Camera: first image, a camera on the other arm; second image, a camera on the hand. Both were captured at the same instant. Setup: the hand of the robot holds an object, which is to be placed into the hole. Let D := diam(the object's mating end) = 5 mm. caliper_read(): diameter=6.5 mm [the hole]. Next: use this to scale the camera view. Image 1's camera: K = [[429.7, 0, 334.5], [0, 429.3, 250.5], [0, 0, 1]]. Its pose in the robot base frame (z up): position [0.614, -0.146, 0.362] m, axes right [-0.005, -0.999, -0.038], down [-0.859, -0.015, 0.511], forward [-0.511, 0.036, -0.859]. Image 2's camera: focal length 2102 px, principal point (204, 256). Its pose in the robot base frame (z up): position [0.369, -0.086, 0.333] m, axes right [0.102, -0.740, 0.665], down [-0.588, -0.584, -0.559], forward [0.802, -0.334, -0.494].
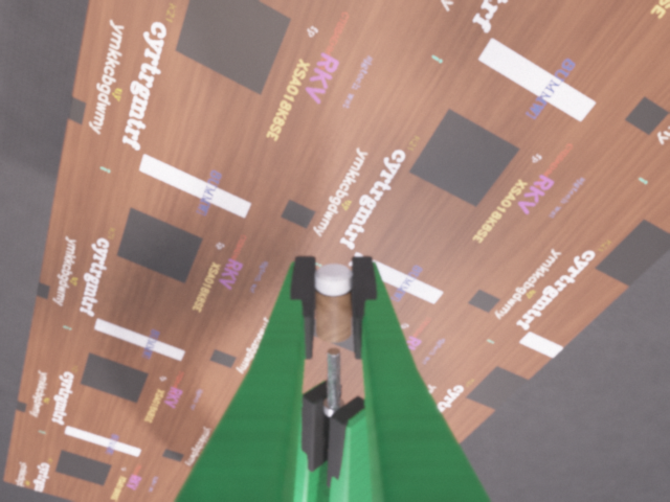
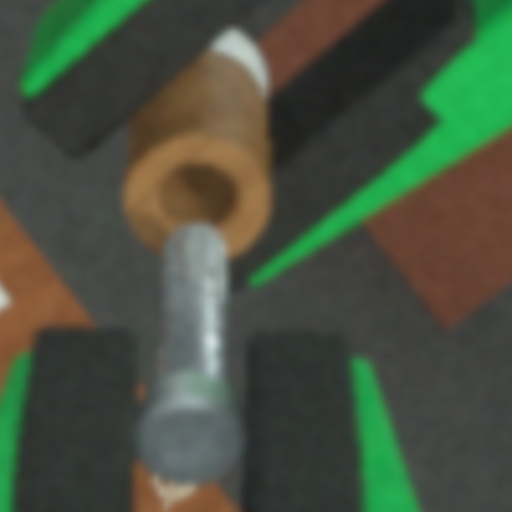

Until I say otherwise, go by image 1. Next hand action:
It's lined up and straight, so push it straight in.
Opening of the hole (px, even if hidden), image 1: (333, 332)
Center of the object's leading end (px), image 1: (333, 351)
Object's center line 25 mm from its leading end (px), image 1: (334, 406)
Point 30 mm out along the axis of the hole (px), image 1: (333, 400)
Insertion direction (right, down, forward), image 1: [0.00, -0.92, -0.39]
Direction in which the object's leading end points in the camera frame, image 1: [0.00, -0.92, -0.39]
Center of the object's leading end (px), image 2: (195, 249)
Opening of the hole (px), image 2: (196, 200)
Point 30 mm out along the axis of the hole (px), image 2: (191, 403)
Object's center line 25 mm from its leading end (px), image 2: (190, 429)
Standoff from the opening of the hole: 8.0 mm
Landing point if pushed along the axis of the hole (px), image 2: (196, 201)
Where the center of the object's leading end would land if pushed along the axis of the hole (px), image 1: (333, 332)
